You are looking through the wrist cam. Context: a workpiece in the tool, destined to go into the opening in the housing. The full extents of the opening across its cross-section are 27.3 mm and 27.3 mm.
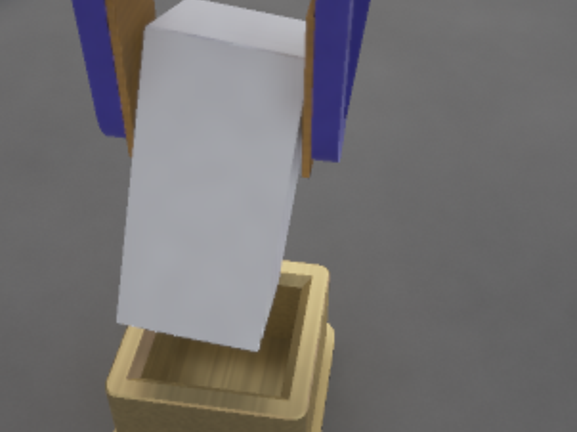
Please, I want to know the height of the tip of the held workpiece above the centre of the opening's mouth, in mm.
7.9 mm
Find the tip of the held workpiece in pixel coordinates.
[203, 301]
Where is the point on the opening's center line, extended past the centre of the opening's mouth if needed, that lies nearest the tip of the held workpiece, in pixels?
[223, 299]
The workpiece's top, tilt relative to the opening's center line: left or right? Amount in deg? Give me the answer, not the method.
right, 11°
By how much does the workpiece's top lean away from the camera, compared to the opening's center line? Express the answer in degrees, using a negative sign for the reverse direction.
+17
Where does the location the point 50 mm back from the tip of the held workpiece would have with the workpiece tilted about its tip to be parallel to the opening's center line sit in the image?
[183, 93]
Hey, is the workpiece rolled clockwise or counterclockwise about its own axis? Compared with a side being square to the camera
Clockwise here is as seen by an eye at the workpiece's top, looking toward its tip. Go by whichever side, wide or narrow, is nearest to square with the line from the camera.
clockwise
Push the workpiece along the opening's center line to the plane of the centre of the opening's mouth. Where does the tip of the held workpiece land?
[205, 327]
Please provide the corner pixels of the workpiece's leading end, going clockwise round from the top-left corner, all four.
[156, 257], [278, 282], [257, 353], [116, 324]
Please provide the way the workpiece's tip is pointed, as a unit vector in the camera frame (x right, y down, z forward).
[-0.19, 0.90, 0.39]
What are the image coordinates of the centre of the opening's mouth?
[225, 324]
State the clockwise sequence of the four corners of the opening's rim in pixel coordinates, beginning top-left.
[176, 266], [302, 281], [280, 390], [139, 372]
